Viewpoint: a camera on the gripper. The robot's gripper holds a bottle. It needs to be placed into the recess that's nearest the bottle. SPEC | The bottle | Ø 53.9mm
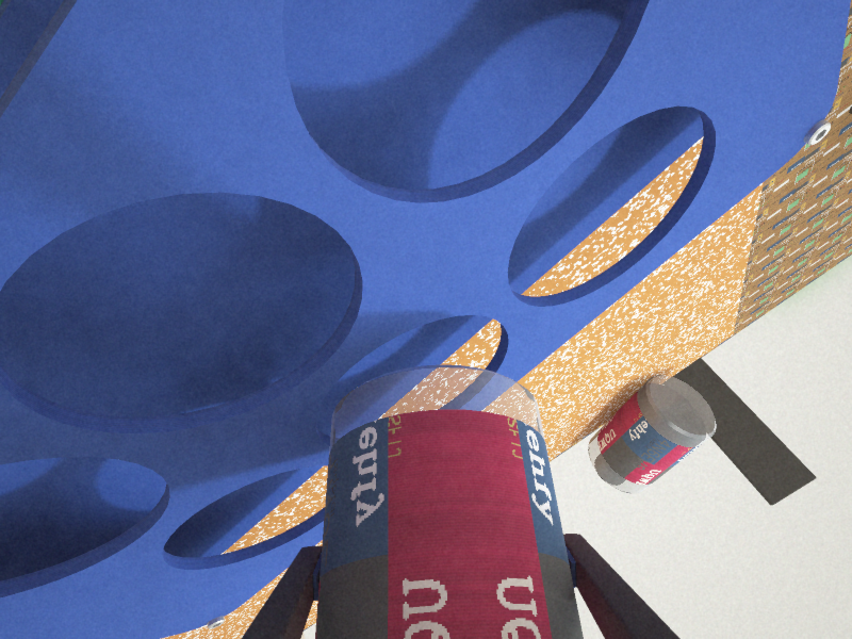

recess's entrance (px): [417, 388]
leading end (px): [435, 415]
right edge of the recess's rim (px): [508, 337]
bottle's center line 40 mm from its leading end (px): [444, 581]
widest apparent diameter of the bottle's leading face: 188 px
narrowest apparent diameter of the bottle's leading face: 87 px
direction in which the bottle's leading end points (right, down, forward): [-0.04, -0.79, 0.61]
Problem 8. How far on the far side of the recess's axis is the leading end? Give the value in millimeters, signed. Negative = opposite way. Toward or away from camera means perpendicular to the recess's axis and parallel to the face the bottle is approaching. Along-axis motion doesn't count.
-2.5
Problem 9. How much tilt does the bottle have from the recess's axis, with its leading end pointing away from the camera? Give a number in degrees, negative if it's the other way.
7
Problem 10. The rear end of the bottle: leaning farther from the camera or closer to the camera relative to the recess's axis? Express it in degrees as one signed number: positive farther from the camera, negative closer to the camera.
-7
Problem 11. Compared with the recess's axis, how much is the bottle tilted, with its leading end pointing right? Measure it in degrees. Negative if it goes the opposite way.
23
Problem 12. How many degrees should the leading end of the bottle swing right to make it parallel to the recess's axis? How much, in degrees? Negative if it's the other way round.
-23
